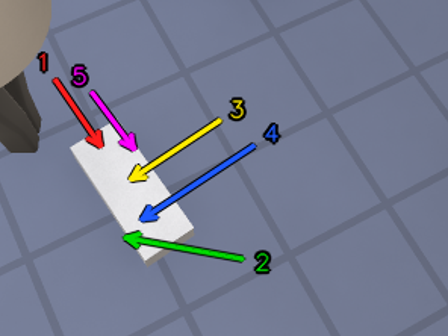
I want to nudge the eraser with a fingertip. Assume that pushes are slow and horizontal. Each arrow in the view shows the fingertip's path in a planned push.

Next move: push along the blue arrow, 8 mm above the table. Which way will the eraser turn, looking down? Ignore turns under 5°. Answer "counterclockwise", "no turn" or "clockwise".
clockwise
